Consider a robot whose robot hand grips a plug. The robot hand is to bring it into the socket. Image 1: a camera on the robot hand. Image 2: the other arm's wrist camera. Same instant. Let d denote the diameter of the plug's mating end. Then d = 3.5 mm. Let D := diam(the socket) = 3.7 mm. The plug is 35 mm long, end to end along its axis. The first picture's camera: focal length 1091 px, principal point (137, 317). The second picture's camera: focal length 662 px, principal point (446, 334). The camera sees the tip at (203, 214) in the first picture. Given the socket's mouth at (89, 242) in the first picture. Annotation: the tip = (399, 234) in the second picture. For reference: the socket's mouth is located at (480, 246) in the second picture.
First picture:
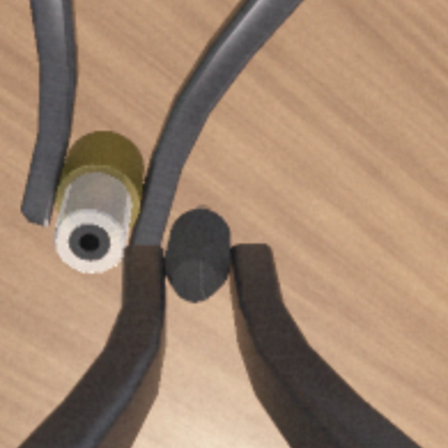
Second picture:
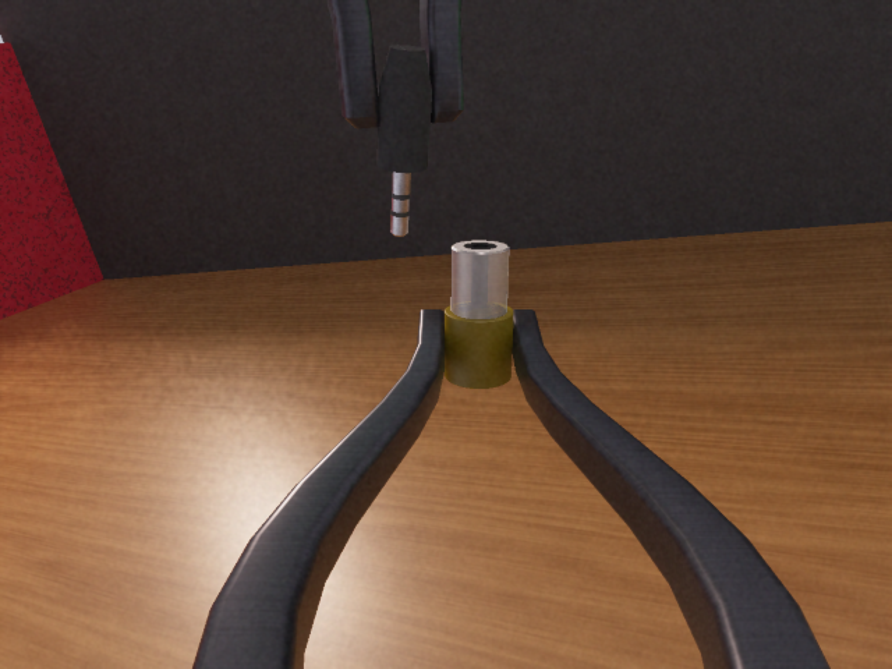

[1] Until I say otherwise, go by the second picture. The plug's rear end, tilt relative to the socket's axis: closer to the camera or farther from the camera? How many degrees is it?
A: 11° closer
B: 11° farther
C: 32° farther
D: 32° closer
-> A

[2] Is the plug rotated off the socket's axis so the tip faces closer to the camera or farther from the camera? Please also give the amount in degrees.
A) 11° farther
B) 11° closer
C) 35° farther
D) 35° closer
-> A

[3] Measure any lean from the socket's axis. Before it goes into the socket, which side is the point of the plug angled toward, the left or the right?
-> It's angled toward the left.

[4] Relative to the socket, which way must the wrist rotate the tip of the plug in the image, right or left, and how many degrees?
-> Right, 4 degrees

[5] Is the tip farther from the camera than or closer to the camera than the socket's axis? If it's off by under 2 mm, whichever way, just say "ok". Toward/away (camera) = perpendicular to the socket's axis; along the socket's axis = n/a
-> Closer

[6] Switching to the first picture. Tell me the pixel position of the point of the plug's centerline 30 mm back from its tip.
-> (196, 271)

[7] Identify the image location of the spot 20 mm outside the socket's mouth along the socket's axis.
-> (77, 302)

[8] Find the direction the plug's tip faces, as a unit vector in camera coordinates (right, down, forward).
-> [0.09, -0.35, 0.93]

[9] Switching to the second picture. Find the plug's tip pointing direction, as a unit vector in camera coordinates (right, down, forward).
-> [-0.08, 0.86, 0.51]

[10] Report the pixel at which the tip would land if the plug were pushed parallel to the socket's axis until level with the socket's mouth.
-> (399, 260)

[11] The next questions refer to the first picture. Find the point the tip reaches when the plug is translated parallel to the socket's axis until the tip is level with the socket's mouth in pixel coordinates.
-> (203, 199)
